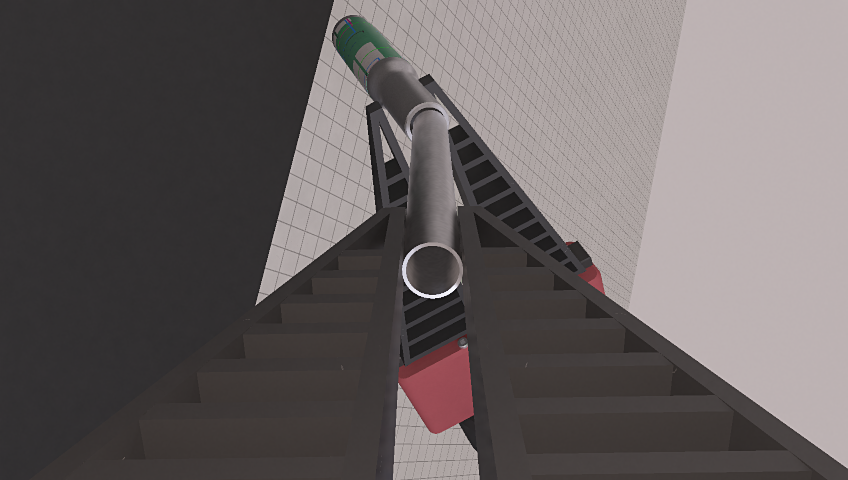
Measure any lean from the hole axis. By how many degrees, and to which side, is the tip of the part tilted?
17° to the right
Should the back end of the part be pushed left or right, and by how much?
Right, 17°
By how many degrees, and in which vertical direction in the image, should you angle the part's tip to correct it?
8° up
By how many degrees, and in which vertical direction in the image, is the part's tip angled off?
8° down
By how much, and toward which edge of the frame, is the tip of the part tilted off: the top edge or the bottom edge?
8° toward the bottom edge
